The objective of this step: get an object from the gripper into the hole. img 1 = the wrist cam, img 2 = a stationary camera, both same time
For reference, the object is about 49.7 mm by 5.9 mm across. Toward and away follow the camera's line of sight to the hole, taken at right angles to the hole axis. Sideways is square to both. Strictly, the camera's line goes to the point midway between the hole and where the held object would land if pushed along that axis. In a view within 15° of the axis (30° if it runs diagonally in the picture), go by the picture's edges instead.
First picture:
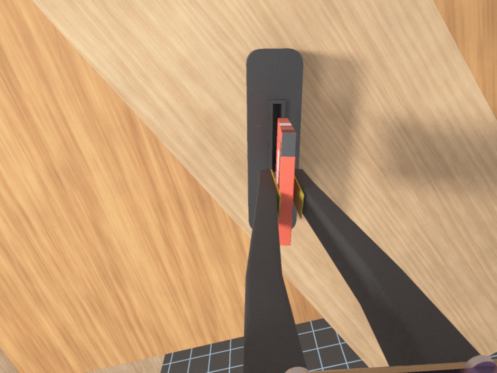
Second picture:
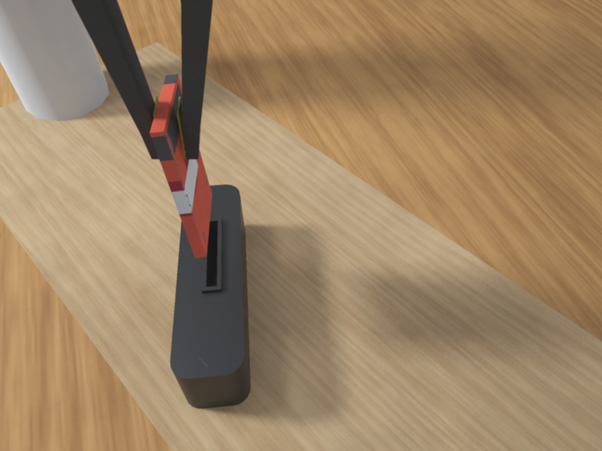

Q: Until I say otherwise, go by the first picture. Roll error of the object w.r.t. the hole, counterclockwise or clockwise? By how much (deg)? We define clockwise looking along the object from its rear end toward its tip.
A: 1° clockwise
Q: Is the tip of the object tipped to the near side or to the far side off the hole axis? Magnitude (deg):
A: 7° to the far side
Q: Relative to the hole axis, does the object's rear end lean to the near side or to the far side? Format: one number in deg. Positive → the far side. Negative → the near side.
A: -7
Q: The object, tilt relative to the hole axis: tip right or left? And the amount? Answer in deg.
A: 2° right
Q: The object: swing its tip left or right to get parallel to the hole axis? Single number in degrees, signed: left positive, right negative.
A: 2
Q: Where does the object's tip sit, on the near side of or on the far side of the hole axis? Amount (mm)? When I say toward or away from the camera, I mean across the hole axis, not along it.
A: 4.3 mm to the far side
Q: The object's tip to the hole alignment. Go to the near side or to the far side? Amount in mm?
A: 4.3 mm to the near side
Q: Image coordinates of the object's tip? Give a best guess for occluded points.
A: (281, 157)
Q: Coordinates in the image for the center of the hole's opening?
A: (276, 139)
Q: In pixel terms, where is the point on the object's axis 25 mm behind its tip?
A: (282, 166)
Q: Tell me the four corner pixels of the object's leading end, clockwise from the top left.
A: (278, 118), (287, 118), (284, 195), (275, 194)
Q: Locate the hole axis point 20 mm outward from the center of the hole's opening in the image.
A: (279, 146)
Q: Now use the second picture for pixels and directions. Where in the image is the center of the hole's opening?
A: (212, 251)
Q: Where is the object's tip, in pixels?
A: (204, 224)
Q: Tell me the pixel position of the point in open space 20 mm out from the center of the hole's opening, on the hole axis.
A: (207, 230)
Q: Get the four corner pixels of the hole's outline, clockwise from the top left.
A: (208, 221), (217, 220), (216, 285), (205, 286)
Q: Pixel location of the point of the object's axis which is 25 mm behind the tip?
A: (193, 189)
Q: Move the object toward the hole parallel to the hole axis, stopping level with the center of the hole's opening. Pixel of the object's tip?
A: (212, 257)
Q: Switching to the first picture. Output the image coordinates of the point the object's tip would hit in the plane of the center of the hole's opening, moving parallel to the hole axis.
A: (276, 145)
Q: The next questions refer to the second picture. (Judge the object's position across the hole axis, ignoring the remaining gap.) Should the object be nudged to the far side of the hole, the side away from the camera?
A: Yes
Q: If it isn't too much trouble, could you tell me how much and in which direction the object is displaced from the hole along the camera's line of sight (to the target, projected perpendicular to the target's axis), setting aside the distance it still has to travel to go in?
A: 4.5 mm toward the camera
